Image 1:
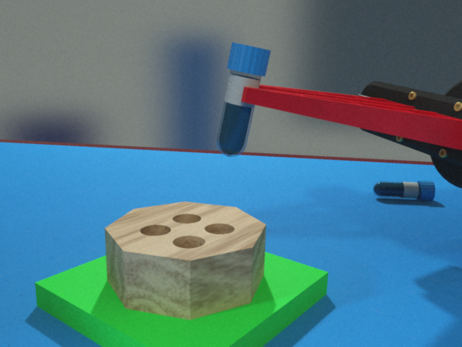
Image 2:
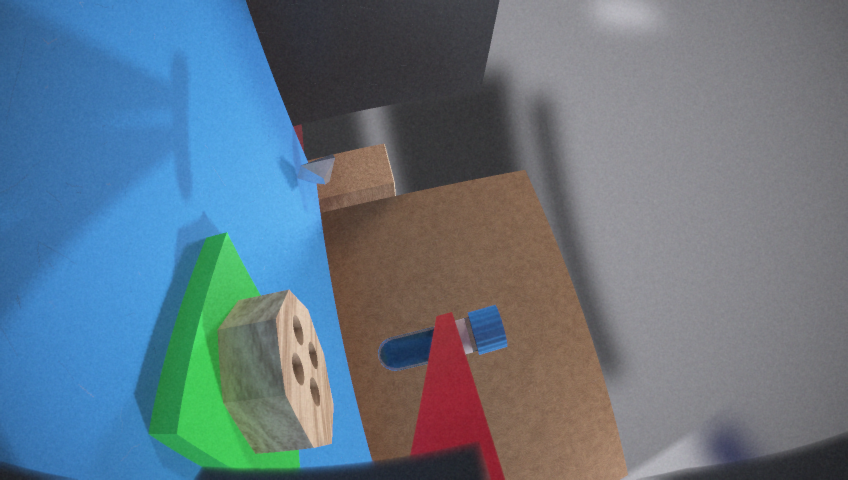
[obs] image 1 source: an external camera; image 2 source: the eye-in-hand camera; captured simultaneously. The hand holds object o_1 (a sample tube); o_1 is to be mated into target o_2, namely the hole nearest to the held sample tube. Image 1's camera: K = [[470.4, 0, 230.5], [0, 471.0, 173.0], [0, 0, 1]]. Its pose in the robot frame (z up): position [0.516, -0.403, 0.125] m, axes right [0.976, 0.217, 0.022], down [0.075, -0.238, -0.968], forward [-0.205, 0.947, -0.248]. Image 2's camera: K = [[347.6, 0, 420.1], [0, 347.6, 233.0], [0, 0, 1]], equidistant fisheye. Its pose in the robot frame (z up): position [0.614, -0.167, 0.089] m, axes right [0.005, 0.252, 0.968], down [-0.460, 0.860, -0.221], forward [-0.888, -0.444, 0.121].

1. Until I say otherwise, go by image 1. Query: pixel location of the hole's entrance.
(219, 228)
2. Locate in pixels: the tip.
(228, 155)
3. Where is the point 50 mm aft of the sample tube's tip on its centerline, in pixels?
(250, 50)
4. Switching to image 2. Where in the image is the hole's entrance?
(298, 369)
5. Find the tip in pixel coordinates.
(379, 357)
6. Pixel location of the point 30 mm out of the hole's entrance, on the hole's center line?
(364, 356)
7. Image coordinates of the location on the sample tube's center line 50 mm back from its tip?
(497, 326)
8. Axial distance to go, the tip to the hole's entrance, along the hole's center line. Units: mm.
36.6 mm
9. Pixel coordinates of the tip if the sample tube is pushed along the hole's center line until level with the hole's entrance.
(296, 373)
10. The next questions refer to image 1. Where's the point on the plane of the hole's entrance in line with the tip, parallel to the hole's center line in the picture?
(227, 227)
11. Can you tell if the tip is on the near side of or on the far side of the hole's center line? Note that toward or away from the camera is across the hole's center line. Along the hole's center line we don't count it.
Far side
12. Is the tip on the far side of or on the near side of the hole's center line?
Far side
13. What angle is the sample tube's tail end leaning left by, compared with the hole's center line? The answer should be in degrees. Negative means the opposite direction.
-10.3
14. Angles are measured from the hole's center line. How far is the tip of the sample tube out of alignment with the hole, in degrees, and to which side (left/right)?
10.3 degrees, left
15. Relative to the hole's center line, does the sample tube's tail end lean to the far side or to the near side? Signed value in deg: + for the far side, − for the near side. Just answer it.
-0.6
